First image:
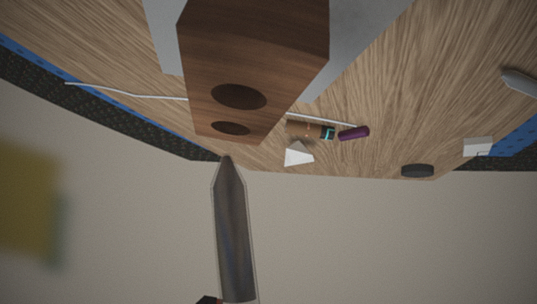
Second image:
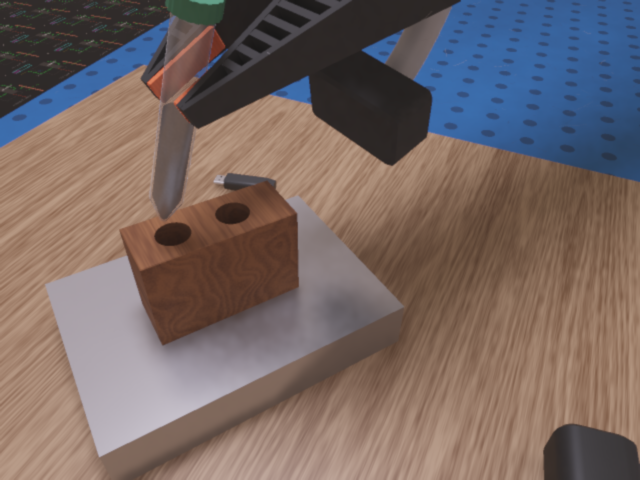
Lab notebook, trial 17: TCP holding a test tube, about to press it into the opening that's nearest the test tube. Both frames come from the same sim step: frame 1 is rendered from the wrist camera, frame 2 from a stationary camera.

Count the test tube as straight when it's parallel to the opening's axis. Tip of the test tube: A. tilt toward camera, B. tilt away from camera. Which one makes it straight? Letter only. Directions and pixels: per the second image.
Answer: A
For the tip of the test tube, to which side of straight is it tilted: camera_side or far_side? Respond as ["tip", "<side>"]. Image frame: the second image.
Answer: ["tip", "far_side"]
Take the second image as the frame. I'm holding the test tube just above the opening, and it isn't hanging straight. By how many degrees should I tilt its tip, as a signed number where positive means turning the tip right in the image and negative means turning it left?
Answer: 14°
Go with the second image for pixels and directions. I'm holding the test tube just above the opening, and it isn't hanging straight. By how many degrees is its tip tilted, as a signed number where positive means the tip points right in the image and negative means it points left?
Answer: -14°
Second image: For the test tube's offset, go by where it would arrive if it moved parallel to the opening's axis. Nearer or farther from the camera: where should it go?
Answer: farther
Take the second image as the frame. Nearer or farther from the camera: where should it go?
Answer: farther
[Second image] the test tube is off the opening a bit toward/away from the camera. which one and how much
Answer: toward, 0.7 mm
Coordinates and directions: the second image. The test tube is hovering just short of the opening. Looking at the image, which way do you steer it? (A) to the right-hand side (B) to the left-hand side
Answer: A
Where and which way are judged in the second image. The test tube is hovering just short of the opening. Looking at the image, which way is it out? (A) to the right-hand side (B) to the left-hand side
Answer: B
